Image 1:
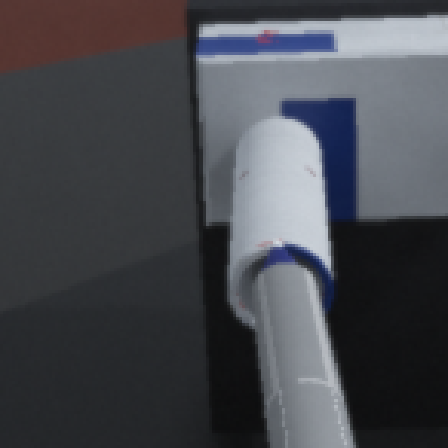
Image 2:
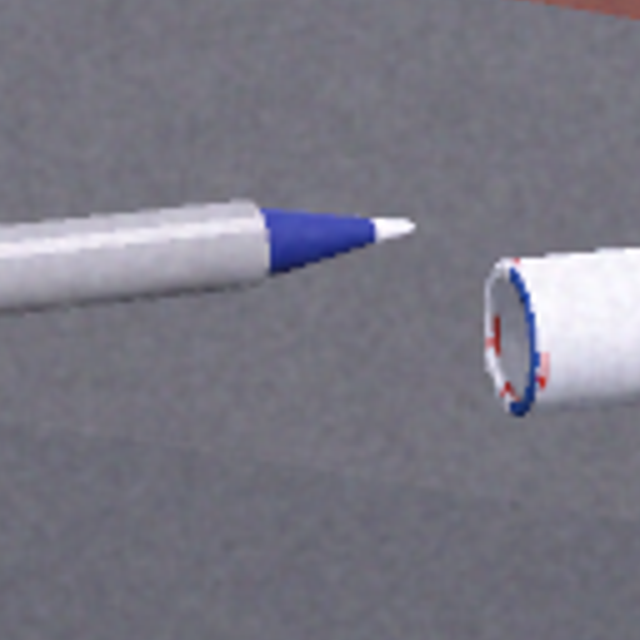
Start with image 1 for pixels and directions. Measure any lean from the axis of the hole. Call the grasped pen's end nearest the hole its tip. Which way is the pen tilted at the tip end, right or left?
Left
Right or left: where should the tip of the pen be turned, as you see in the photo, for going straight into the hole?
right
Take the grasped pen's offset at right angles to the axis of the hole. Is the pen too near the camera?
Yes
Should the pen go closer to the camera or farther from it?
Farther
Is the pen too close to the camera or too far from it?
Too close
